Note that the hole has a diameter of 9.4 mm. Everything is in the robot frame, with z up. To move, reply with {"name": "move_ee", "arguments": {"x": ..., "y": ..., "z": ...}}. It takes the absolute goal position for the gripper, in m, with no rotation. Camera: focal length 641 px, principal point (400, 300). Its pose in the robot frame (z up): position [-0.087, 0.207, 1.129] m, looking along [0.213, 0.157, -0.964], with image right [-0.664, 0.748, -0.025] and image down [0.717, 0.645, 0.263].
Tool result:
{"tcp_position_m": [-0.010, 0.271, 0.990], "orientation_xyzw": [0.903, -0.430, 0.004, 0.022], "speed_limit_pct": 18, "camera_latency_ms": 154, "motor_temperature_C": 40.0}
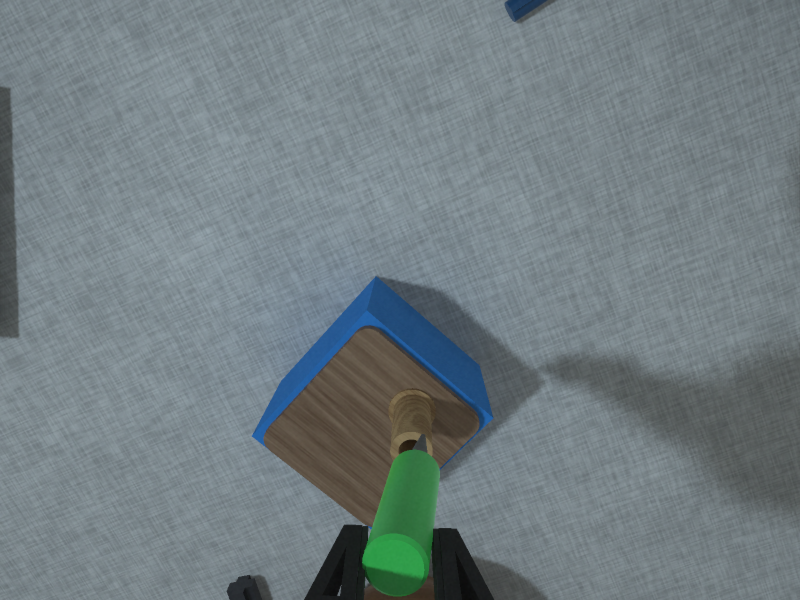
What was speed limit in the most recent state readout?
18%

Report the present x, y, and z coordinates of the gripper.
[-0.010, 0.271, 0.990]

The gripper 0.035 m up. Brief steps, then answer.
Now at [-0.010, 0.271, 0.990]
Move by [0.000, 0.000, 0.035]
x: -0.010 + 0.000 = -0.010
y: 0.271 + 0.000 = 0.271
z: 0.990 + 0.035 = 1.025
Answer: {"name": "move_ee", "arguments": {"x": -0.010, "y": 0.271, "z": 1.025}}
